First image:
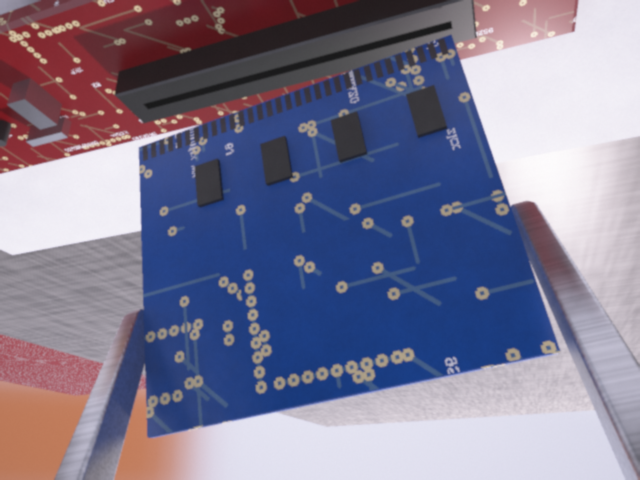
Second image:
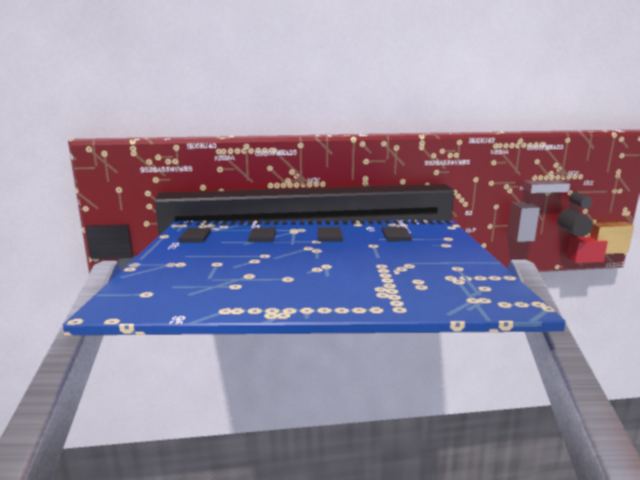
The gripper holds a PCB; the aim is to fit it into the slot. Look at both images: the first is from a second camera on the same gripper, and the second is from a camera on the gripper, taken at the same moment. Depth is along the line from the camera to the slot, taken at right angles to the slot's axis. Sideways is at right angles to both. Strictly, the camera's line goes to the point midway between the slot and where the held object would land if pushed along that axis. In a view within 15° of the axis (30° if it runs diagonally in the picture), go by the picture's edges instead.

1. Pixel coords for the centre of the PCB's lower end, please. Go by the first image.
(284, 96)

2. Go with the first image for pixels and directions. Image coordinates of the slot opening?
(285, 69)

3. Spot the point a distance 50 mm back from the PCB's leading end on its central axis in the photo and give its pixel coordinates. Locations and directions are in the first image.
(327, 349)

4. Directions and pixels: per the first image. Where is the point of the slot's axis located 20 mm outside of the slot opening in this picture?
(284, 151)

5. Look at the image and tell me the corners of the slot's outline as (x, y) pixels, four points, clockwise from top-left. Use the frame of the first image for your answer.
(146, 103), (446, 22), (447, 30), (151, 108)

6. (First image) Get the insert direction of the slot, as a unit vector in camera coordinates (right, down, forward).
[-0.02, -0.90, 0.43]

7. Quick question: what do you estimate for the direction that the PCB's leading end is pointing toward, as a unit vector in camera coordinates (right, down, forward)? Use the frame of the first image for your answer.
[-0.16, -0.91, 0.39]

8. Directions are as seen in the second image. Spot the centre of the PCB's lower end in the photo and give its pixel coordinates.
(314, 224)

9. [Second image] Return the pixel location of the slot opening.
(310, 215)

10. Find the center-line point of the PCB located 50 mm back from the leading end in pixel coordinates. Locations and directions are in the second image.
(315, 305)

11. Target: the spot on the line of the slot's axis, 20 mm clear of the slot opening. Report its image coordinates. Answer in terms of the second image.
(321, 243)

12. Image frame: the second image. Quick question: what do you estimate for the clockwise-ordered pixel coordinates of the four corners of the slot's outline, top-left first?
(178, 216), (434, 207), (434, 214), (178, 223)

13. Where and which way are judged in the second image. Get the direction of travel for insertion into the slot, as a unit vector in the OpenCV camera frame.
[-0.14, -0.34, 0.93]

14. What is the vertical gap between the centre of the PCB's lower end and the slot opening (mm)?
7.0 mm

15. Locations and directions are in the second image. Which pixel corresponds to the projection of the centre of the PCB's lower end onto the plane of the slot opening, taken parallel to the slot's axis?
(310, 215)

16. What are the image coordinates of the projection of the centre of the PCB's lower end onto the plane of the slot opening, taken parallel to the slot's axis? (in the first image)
(284, 69)

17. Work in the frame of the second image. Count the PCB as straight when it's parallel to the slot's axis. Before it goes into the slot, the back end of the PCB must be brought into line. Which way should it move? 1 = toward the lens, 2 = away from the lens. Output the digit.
2

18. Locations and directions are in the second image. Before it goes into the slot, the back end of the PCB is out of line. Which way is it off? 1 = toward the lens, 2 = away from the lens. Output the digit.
1

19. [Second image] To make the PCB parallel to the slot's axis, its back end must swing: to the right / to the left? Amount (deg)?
right, 5°

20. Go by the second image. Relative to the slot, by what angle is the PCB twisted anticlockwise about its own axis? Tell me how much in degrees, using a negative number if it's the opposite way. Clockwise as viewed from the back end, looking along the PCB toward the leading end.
0
